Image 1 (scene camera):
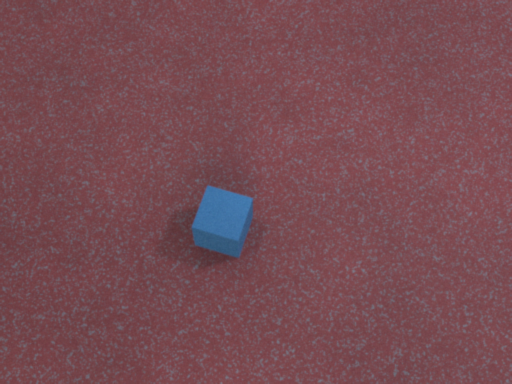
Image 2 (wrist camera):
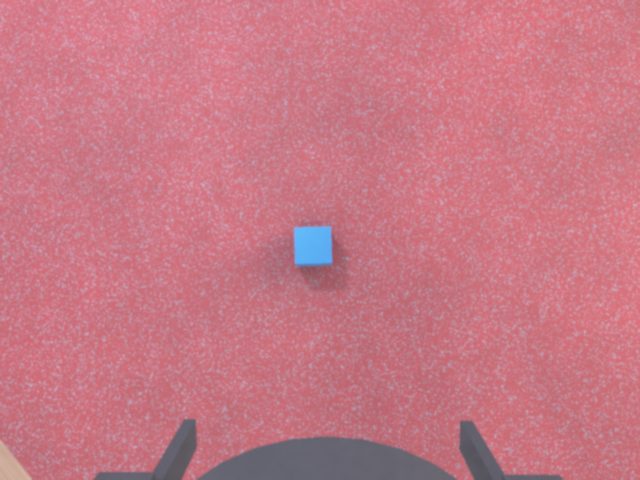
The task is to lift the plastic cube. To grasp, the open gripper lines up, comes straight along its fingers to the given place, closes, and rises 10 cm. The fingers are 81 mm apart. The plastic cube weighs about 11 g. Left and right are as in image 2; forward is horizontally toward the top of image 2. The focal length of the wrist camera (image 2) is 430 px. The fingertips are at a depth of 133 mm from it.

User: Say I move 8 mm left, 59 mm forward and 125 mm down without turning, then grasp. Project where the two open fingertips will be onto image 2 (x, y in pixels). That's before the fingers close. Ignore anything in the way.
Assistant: [248, 266] and [380, 266]

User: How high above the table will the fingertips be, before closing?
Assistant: 29 mm

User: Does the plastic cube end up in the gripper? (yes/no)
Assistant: no
